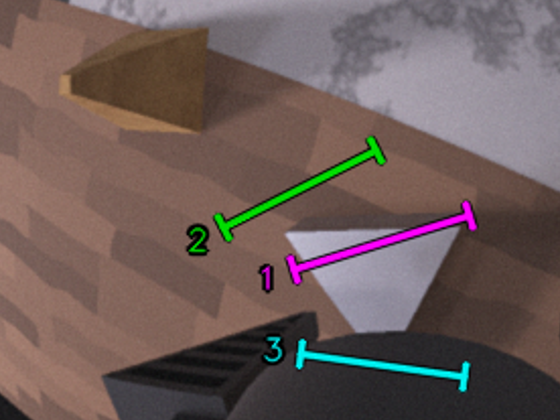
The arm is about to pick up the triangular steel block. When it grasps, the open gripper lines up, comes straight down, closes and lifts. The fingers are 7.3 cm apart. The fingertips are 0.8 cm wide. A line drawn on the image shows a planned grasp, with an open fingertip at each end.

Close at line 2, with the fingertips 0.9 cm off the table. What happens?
The fingers miss it, and close on air.
